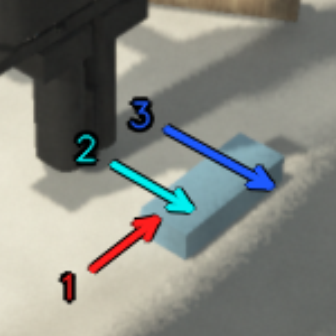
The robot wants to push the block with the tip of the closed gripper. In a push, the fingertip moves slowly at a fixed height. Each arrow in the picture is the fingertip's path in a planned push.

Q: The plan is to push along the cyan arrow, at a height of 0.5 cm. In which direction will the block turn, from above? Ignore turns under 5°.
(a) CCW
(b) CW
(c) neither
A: a
